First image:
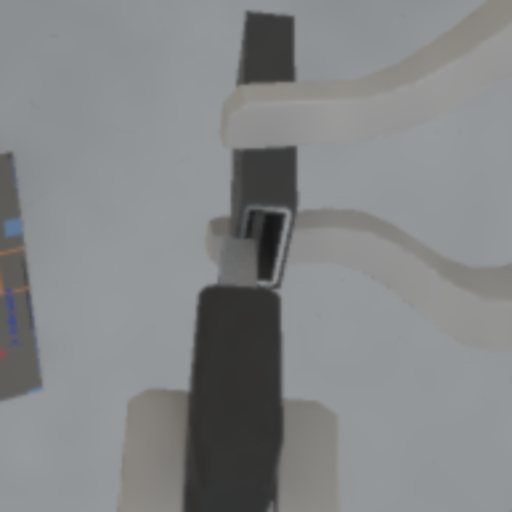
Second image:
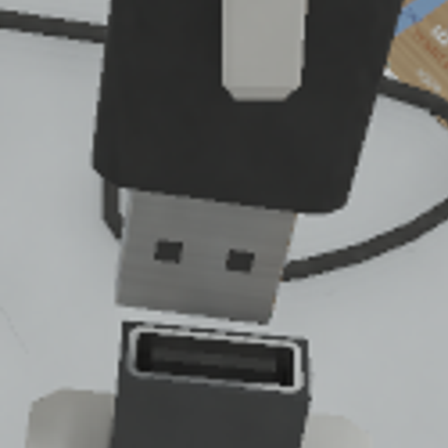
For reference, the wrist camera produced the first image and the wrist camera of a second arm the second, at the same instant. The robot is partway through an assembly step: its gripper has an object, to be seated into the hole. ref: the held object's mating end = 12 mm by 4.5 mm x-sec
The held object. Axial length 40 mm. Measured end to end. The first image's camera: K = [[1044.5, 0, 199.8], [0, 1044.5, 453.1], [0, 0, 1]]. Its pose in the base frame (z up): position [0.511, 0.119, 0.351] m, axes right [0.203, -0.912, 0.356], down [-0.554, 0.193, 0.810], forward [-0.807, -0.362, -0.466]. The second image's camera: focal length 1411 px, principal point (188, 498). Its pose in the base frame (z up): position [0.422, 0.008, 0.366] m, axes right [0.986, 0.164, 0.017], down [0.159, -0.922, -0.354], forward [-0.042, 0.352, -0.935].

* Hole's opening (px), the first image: (261, 246)
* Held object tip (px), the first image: (235, 273)
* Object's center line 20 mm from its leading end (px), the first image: (232, 385)
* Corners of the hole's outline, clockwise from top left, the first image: (249, 208), (286, 212), (272, 282), (237, 278)
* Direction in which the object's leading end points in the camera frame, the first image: [0.04, -0.77, 0.63]
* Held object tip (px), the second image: (192, 299)
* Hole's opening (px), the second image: (215, 359)
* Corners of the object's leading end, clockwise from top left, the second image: (115, 271), (267, 291), (269, 327), (113, 307)
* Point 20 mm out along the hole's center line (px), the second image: (250, 129)
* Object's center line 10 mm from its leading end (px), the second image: (214, 188)
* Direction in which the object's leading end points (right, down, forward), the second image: [-0.16, 0.69, 0.71]
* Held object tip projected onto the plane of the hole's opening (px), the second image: (187, 331)
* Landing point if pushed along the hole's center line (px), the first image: (236, 256)
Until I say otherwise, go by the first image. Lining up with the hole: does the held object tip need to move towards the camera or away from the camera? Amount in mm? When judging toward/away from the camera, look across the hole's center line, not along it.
2 mm towards
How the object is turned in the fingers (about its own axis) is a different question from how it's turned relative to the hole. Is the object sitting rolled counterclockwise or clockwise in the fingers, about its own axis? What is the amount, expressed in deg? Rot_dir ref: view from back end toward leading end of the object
0°
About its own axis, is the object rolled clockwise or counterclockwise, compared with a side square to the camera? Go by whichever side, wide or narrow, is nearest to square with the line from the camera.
Clockwise
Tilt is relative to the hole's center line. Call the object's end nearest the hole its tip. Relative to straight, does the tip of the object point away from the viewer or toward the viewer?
away
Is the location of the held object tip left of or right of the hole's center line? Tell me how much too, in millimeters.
3 mm left
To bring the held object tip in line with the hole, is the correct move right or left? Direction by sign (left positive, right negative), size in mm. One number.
-3
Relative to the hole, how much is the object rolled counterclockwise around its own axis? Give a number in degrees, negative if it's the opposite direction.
1
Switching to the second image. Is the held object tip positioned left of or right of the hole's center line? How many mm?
2 mm left
